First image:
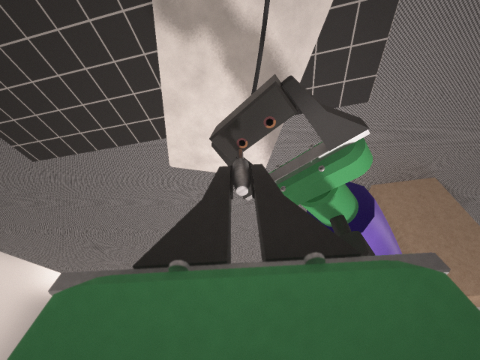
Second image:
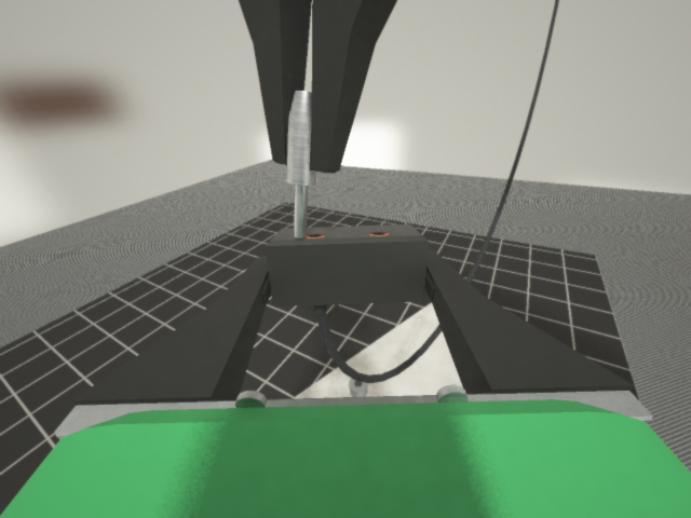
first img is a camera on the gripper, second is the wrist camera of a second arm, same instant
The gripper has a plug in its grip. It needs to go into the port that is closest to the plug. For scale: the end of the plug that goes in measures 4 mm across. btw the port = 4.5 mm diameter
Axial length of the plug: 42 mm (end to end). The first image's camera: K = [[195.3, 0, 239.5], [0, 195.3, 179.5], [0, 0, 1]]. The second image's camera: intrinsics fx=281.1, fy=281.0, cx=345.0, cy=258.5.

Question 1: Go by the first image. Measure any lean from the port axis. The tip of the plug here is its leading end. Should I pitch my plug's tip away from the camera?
No.

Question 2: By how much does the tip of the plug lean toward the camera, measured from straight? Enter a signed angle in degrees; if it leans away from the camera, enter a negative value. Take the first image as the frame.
-3.8°

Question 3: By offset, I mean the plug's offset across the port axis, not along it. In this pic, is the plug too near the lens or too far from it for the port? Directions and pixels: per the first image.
Too far

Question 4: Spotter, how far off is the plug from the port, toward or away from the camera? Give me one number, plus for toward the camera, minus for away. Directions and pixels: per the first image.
-5.9 mm

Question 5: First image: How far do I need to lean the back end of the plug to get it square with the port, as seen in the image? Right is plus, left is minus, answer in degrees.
-8.0°

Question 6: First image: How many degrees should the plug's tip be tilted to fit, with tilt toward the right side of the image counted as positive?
8.0°

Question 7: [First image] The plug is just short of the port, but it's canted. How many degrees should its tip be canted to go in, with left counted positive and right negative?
-8.0°
